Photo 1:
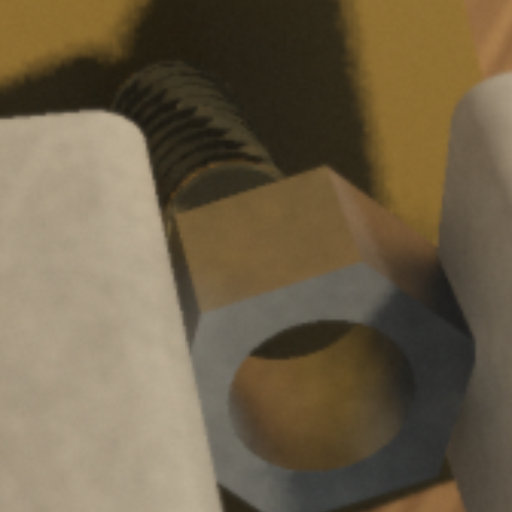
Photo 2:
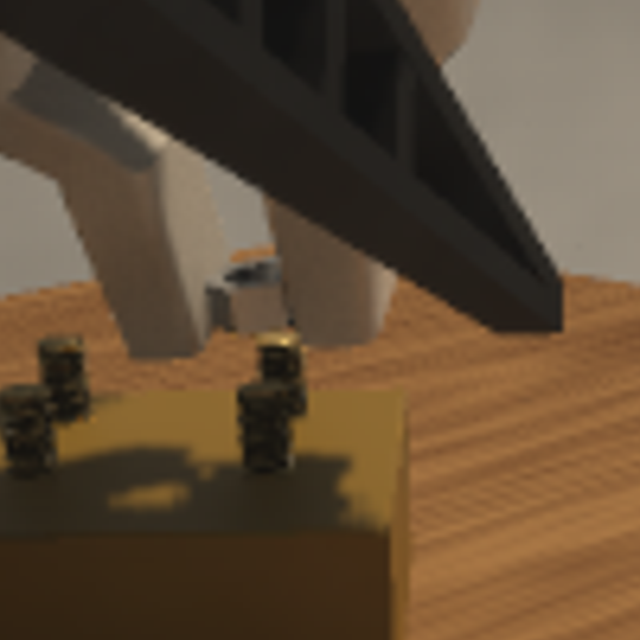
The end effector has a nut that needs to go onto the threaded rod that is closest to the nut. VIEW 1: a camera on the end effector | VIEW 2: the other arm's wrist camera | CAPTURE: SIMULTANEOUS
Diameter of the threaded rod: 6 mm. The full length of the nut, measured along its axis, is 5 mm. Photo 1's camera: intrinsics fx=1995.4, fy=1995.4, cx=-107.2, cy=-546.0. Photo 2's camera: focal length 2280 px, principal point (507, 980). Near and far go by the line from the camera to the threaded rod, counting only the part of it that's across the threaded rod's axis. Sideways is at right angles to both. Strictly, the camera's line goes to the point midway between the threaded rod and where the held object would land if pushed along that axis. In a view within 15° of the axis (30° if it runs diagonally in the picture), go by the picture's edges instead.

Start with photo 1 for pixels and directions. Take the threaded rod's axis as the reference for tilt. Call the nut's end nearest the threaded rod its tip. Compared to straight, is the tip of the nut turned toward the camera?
Yes
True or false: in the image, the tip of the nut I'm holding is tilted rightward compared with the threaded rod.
True
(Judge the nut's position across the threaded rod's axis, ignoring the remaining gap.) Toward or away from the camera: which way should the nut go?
Away from the camera
